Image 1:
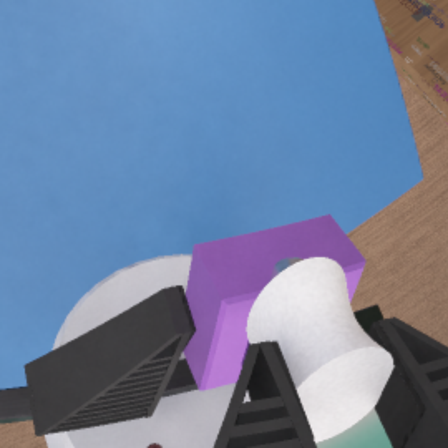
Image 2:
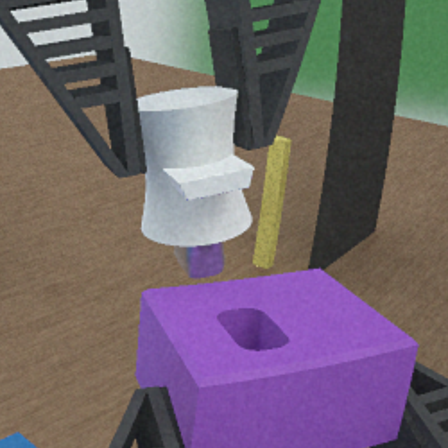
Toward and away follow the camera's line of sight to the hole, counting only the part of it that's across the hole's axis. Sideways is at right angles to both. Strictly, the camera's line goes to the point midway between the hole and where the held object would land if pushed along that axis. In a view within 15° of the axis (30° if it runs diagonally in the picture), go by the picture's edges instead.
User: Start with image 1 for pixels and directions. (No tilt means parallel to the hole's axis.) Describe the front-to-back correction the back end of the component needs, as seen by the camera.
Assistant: Leaning away from the camera
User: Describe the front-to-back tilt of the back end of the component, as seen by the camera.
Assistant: Leaning toward the camera
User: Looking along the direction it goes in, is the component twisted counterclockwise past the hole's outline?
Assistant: No.
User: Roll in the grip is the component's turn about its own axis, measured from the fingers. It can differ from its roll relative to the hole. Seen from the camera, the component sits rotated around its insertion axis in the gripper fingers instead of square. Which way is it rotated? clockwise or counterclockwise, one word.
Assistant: clockwise
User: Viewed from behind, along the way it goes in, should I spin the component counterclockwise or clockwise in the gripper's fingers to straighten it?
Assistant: counterclockwise
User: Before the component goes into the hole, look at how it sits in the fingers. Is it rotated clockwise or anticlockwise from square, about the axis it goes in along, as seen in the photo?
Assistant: It's rotated clockwise from square.
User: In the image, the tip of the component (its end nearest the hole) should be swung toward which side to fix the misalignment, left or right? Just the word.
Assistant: left
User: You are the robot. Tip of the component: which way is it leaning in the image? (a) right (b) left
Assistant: a
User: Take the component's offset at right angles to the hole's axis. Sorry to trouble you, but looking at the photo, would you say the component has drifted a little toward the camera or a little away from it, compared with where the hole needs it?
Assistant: toward
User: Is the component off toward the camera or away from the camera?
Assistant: toward the camera
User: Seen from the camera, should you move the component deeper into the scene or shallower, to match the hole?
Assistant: Deeper
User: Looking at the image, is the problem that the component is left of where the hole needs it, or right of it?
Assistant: It's right of it.
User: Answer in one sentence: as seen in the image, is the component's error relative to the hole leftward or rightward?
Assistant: Its error is rightward.
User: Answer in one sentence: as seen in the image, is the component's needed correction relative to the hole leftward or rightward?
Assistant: Its needed correction is leftward.
